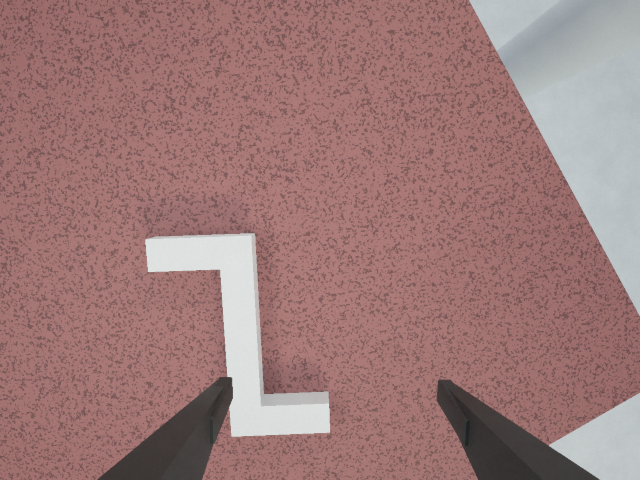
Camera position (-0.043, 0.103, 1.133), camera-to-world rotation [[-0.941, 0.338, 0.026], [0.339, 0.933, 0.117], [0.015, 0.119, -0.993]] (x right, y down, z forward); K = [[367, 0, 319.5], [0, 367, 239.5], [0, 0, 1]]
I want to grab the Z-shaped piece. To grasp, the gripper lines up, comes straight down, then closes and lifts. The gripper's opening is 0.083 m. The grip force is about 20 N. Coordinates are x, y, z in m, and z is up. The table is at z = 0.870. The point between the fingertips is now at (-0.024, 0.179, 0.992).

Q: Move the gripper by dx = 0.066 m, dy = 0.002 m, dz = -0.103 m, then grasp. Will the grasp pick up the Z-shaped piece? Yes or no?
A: No
